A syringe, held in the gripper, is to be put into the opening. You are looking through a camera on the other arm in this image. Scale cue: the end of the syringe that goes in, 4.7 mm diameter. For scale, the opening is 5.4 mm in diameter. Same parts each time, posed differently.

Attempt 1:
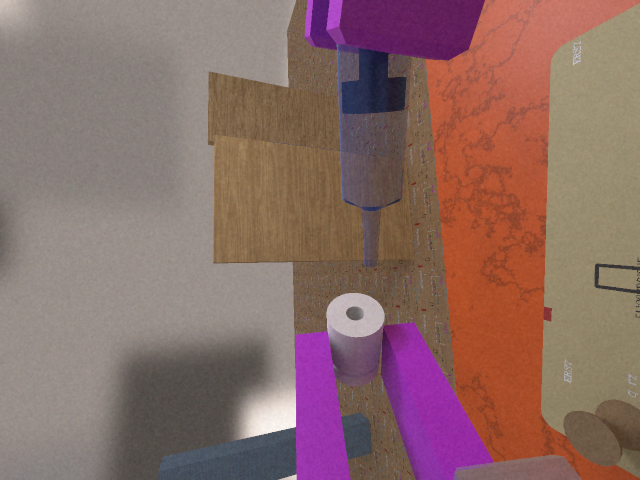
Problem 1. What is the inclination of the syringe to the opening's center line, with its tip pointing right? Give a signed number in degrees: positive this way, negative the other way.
2.3
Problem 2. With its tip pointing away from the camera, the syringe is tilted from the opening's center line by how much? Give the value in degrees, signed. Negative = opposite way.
-6.7
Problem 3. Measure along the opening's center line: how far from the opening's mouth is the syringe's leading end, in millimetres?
14.6 mm

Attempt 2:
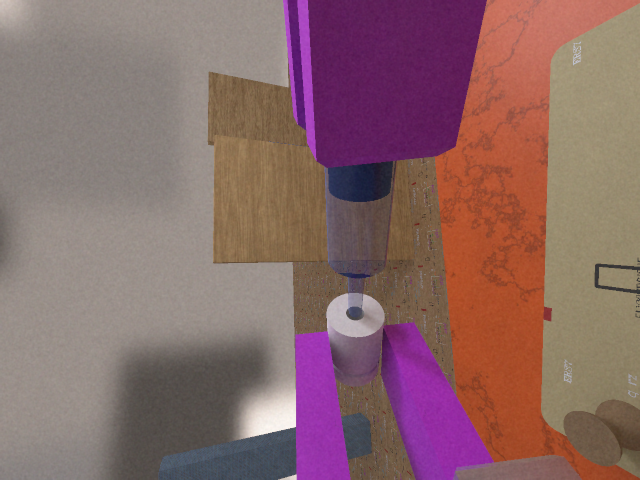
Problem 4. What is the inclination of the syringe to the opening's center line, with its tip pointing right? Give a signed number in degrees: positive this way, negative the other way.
0.0
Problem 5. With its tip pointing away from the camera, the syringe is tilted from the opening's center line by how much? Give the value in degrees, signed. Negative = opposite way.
0.0
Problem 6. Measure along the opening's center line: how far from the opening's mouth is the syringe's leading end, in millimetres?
0.4 mm

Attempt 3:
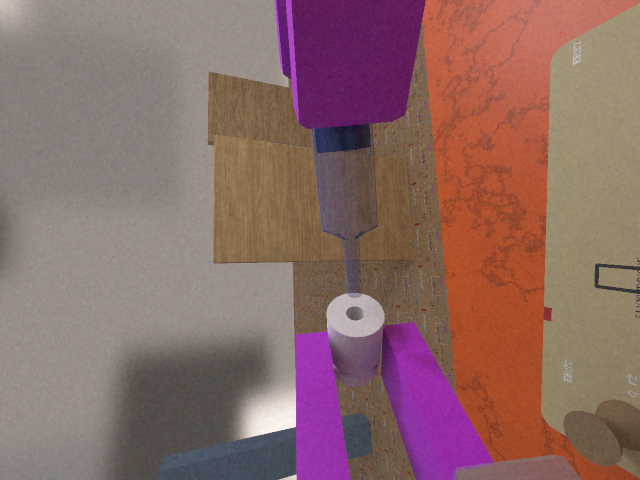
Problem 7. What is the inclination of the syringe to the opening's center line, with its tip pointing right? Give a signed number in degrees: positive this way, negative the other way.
5.7
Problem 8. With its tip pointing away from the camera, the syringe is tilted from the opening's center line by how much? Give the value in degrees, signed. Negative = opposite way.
-18.6
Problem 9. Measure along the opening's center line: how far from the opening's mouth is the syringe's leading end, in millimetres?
7.3 mm

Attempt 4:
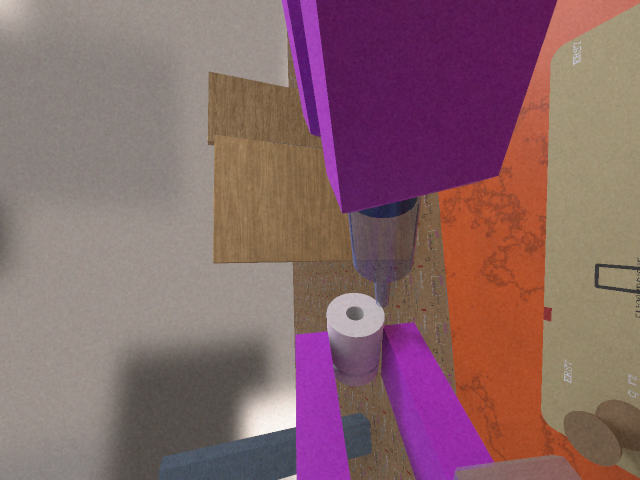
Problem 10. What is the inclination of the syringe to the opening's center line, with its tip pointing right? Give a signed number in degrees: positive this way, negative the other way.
3.7
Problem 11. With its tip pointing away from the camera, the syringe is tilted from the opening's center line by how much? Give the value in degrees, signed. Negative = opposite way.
12.2
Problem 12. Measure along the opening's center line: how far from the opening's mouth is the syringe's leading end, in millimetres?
1.7 mm

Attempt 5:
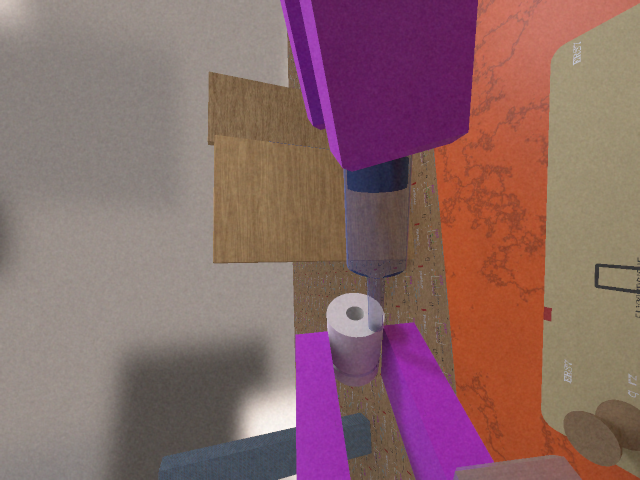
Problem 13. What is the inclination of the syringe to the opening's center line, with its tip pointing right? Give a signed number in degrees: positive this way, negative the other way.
3.2
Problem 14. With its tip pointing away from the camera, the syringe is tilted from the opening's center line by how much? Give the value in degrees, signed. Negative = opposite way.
-11.8
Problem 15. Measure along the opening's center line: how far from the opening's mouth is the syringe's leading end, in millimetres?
0.5 mm

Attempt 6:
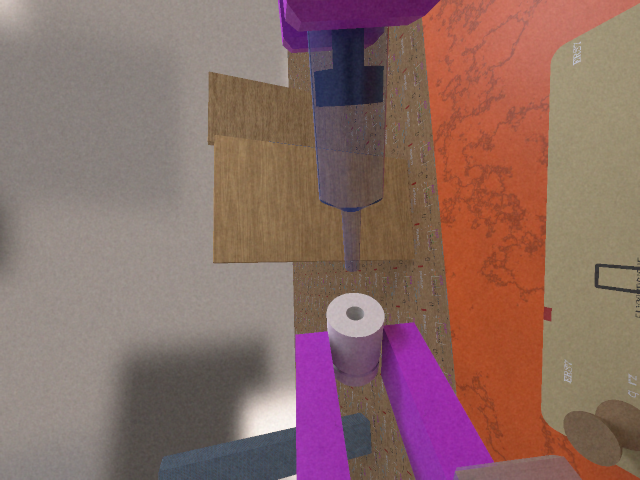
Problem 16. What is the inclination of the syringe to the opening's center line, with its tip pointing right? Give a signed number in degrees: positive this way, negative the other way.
2.0
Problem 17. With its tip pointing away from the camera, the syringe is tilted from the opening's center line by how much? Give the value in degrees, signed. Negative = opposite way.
-6.6
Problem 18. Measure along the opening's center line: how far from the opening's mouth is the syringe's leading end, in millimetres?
16.9 mm

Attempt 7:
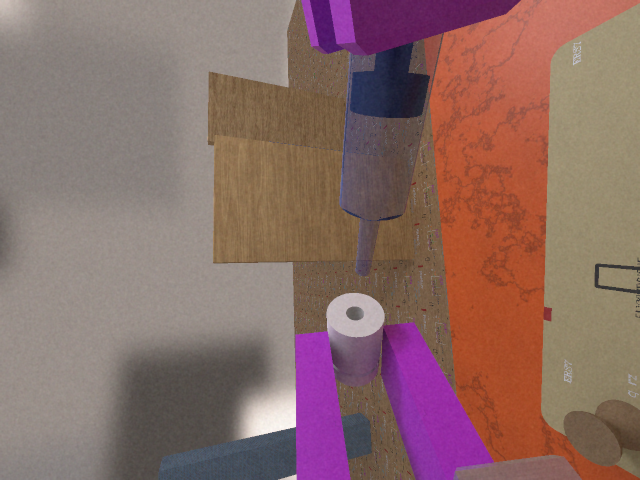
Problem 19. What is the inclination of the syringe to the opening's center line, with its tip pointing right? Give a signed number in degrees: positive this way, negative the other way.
-4.1
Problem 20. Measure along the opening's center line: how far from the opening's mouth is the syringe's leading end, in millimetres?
16.1 mm

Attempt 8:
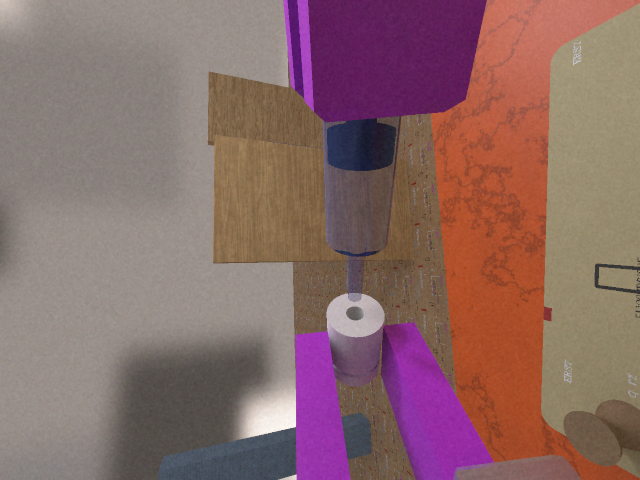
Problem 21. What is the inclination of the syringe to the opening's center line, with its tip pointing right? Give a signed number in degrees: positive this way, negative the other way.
-0.4
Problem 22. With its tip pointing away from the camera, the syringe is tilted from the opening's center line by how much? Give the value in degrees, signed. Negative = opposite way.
-0.2
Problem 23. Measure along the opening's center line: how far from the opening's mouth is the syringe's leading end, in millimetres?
6.8 mm
